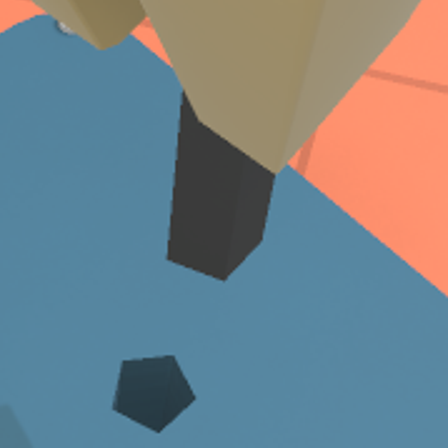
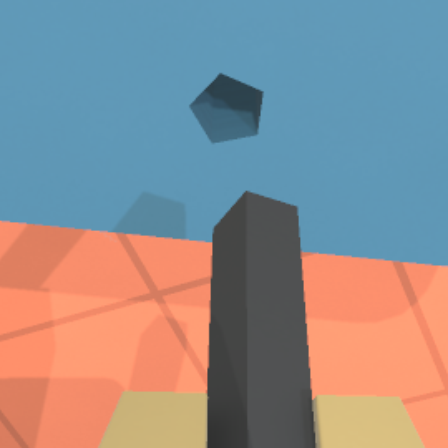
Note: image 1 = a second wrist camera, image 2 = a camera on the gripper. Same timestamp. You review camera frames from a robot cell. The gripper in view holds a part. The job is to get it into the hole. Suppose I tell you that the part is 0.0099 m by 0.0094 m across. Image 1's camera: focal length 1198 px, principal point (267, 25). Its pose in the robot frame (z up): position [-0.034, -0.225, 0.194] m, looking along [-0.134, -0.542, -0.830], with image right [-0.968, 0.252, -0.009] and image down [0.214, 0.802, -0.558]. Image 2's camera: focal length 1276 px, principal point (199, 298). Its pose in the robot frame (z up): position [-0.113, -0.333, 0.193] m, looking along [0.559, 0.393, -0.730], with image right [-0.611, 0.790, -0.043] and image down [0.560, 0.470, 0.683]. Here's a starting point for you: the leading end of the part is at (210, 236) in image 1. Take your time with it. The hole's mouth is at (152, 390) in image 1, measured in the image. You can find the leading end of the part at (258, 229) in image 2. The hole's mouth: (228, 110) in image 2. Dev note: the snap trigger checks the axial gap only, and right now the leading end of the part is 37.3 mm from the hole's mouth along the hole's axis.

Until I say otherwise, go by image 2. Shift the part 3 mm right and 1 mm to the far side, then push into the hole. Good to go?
No. That move goes the wrong way. Swing the part's rear end 2° to the near side, pivoting on its leading end. Turn it 5° clockwise, as seen from its rear end. Shift the part 3 mm left and 1 mm to the far side. Then slide it straight in.
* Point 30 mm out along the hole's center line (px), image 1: (173, 260)
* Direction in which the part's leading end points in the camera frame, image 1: [-0.11, 0.66, 0.74]
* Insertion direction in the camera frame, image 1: [-0.14, 0.68, 0.72]
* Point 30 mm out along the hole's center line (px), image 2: (228, 206)
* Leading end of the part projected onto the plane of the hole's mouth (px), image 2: (253, 105)
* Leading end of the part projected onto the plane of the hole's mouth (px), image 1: (178, 403)
